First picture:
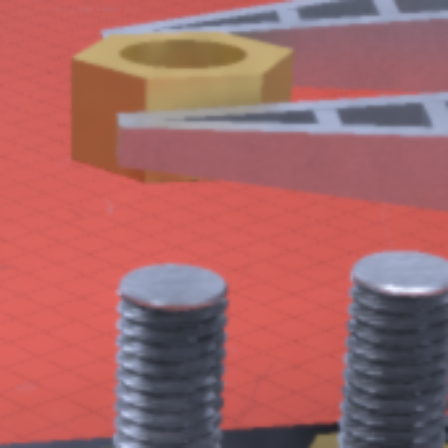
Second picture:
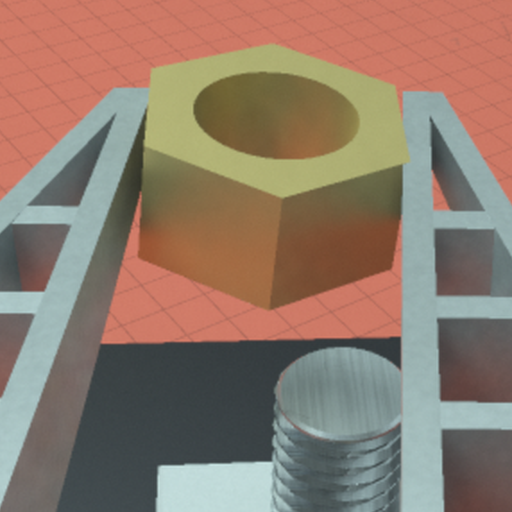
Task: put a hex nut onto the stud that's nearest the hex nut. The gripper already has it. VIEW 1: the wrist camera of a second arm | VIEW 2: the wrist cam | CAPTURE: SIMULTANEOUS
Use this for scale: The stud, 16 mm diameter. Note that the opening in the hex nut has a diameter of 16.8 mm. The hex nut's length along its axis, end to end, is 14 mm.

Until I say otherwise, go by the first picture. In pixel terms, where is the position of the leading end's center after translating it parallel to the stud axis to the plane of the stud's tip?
(174, 308)
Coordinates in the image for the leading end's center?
(180, 155)
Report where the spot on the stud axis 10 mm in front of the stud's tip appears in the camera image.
(176, 215)
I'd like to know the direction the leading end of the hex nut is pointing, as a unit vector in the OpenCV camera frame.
[0.01, 0.91, 0.42]
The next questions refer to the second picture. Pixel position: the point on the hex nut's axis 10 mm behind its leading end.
(273, 143)
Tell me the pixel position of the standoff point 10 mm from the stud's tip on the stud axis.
(349, 321)
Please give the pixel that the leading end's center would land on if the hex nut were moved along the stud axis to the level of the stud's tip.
(260, 379)
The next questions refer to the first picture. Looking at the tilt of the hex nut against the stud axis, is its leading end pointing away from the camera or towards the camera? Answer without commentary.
Towards
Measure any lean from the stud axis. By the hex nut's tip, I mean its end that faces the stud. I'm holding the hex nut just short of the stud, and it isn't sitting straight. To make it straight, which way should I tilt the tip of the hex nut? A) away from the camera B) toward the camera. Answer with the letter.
A
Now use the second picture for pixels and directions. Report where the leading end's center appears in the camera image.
(265, 222)
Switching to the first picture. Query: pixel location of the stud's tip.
(173, 282)
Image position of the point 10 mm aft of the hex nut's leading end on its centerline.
(182, 81)
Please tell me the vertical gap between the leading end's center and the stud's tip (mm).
21.9
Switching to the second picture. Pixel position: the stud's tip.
(344, 389)
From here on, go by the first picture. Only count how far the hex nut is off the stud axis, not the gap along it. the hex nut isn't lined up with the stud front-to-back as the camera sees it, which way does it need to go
back, away from the camera
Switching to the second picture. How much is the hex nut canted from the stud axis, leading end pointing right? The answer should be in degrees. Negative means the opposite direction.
-4
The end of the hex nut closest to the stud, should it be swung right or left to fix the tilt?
It should be swung right.
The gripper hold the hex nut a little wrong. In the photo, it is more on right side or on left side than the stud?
Left side
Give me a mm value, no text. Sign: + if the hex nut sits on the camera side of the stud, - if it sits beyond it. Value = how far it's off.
-1.1
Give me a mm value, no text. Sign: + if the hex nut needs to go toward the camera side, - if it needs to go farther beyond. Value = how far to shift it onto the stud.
1.1
